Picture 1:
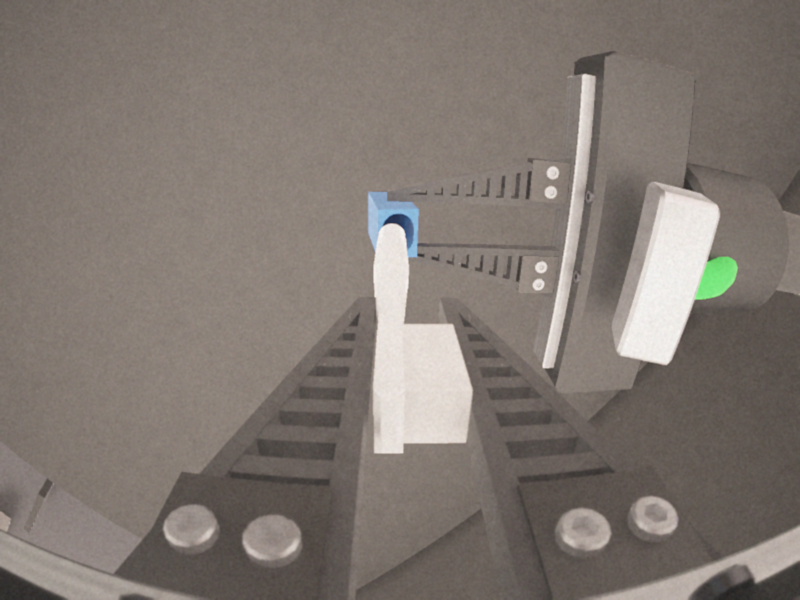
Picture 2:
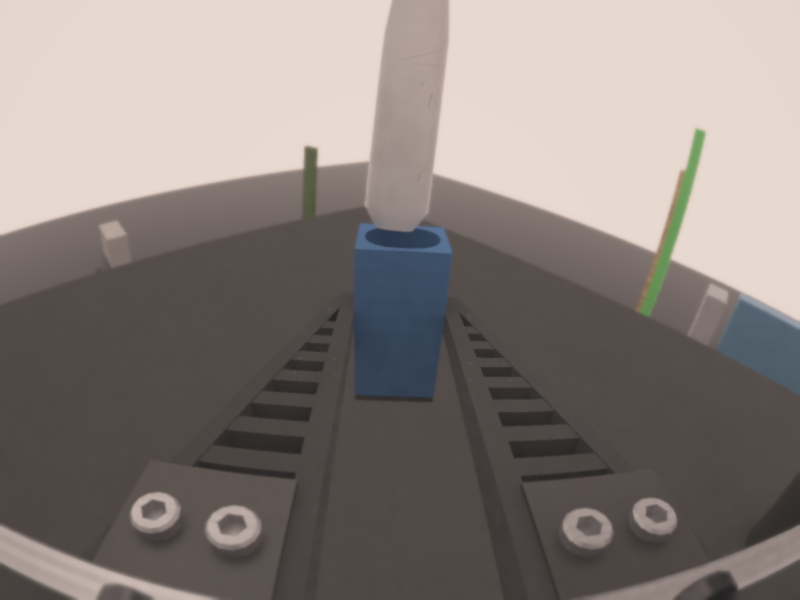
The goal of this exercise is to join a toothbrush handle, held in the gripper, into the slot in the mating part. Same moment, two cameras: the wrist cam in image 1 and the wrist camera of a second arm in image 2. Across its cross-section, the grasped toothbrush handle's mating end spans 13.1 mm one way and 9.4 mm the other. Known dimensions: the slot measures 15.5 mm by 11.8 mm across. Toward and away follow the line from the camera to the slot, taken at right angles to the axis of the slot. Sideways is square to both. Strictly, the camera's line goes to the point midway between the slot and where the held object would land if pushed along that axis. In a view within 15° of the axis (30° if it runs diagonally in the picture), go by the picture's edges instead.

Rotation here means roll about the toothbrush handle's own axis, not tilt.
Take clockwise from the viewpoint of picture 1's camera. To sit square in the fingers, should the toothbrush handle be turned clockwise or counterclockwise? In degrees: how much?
0°
